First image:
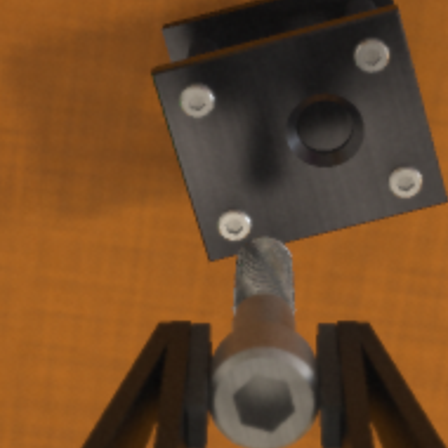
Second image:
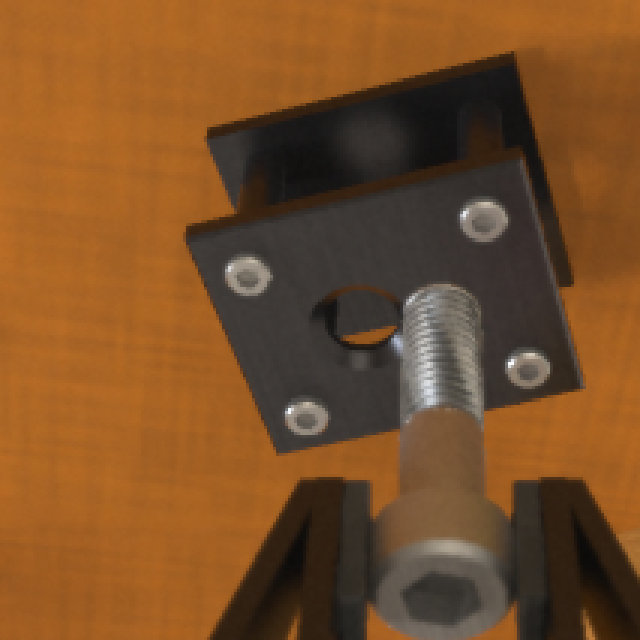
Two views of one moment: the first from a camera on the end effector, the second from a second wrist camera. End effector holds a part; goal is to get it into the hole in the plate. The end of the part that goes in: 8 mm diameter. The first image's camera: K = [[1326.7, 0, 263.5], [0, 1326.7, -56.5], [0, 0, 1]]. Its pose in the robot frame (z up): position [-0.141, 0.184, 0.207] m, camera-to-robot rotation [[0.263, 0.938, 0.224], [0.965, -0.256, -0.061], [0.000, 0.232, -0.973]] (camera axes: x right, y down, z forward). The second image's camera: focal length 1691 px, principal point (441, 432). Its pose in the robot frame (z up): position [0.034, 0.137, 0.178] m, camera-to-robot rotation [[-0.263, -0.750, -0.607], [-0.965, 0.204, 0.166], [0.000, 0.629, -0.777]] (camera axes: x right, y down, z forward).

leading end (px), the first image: (264, 262)
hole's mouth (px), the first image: (325, 130)
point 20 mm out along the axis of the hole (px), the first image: (332, 186)
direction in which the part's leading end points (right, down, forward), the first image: [0.00, -0.17, 0.99]
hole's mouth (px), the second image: (360, 328)
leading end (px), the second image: (441, 313)
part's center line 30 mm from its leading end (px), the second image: (441, 532)
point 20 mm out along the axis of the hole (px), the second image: (353, 443)
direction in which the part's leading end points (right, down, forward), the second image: [0.00, -0.68, 0.74]
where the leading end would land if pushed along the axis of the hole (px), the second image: (441, 227)
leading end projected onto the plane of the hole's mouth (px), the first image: (264, 213)
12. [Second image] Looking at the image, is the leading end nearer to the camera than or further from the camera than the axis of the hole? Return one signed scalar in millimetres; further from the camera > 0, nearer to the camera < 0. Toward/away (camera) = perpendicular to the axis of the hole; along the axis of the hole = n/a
-13
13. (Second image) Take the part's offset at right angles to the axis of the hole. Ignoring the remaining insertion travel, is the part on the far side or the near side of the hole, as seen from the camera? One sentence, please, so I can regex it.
It is on the near side.
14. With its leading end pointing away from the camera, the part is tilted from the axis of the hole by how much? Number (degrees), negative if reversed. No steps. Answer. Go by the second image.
-4
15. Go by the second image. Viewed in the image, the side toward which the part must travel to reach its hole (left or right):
Left
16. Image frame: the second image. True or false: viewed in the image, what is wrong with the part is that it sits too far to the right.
True
